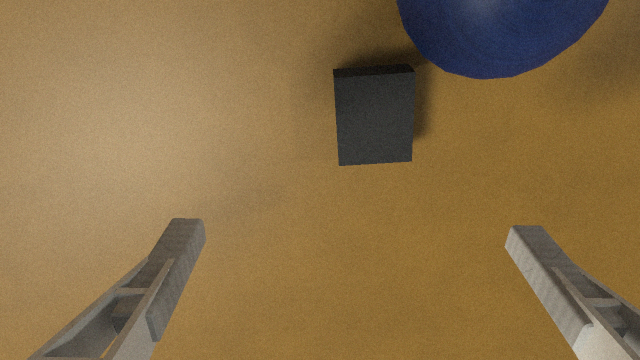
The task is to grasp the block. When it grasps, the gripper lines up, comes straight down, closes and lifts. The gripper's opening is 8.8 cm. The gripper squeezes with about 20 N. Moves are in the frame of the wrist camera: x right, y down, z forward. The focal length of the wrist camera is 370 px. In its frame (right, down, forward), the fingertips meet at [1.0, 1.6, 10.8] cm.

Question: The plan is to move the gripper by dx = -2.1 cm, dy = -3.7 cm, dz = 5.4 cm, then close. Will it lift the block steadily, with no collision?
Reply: No.

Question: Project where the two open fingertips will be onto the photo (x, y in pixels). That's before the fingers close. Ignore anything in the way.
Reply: [195, 129] and [396, 133]

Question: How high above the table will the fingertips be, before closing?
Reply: 0.3 cm

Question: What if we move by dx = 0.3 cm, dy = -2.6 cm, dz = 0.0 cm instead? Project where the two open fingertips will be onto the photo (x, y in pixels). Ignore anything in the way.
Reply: [214, 142] and [515, 148]

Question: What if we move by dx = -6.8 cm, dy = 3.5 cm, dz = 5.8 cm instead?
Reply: [95, 290] and [290, 294]

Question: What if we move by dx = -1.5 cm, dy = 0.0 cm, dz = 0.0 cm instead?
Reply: [155, 229] and [456, 236]

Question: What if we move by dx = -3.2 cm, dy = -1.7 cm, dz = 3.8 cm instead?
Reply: [154, 172] and [378, 177]

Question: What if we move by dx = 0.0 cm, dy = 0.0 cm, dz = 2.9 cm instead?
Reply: [229, 219] and [467, 224]

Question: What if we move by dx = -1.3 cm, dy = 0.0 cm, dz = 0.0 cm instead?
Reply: [160, 229] and [461, 236]

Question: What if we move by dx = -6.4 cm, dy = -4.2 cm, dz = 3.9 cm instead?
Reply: [74, 110] and [295, 114]
